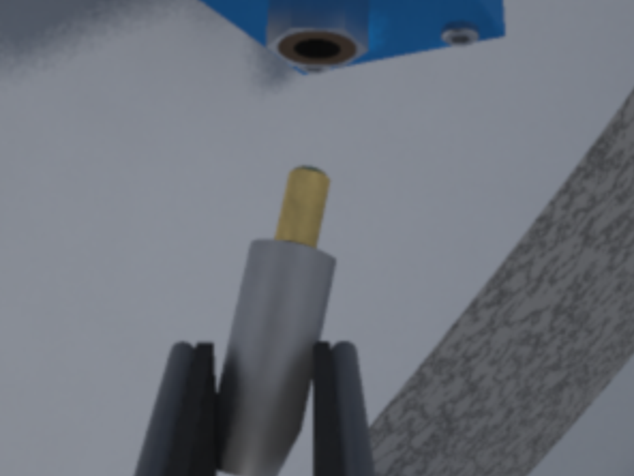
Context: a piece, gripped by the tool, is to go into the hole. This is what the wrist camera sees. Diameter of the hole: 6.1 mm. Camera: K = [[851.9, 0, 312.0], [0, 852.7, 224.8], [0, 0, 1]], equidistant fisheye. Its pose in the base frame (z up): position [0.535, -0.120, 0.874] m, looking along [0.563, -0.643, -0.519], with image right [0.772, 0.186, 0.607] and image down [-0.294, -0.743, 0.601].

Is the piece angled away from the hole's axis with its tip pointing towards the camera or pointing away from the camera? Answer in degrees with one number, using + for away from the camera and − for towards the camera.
0

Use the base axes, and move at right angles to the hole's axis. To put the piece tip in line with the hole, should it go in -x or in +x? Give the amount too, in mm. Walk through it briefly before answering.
Move right ≈ 0.3 mm, along [0.76, 0.16, 0.63]
Move away from the camera ≈ -5.8 mm, along [0.47, -0.81, -0.36]
x: 0.3 × 0.76 + -5.8 × 0.47 = -2.5 mm
=> -x, 2.5 mm

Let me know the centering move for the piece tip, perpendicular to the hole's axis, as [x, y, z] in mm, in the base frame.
[-2.5, 4.7, 2.3]

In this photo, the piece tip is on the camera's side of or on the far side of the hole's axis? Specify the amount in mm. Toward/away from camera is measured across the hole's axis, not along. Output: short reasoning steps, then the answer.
Tip at (311, 171), hole at (317, 48)
Gap along the axis ≈ 14.7 mm
Pushed straight in, it lands at (314, 67)
Its miss has a component of 18.7 px away from the camera
Scale that way ≈ 3.23 px/mm
Offset = 18.7 / 3.23 = 5.8 mm
=> far side, 5.8 mm

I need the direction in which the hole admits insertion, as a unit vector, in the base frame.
[0.45, 0.57, -0.69]

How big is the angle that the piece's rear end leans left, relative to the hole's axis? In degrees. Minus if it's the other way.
10

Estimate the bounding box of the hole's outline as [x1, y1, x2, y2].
[293, 38, 341, 58]

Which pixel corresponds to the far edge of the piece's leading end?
(310, 175)

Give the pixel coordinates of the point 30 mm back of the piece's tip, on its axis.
(261, 400)

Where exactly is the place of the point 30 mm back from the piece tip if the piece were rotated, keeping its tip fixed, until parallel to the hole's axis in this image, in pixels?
(303, 406)
